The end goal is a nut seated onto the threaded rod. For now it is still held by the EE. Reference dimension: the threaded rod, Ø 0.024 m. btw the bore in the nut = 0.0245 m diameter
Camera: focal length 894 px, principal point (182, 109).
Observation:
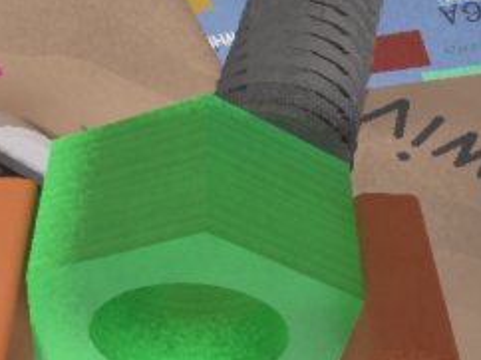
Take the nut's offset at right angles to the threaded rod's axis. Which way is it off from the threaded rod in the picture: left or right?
Left

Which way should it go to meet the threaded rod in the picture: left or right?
Right

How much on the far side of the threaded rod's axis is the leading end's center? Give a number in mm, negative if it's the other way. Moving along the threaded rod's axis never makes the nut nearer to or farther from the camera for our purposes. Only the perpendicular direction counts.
-4

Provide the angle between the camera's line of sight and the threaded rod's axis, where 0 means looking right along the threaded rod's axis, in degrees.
51 deg

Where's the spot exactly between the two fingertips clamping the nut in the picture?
(193, 235)

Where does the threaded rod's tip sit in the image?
(272, 161)

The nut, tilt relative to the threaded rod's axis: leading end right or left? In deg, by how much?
Left, 13 deg

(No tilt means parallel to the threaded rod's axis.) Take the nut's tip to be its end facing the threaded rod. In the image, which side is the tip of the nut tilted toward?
Left

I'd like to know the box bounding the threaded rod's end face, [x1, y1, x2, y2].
[202, 110, 344, 207]

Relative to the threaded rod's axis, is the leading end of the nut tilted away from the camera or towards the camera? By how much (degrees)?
Away, 2 deg

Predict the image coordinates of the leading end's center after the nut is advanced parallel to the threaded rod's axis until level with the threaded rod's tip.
(218, 128)

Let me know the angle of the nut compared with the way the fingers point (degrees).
0 deg

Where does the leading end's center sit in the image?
(194, 203)
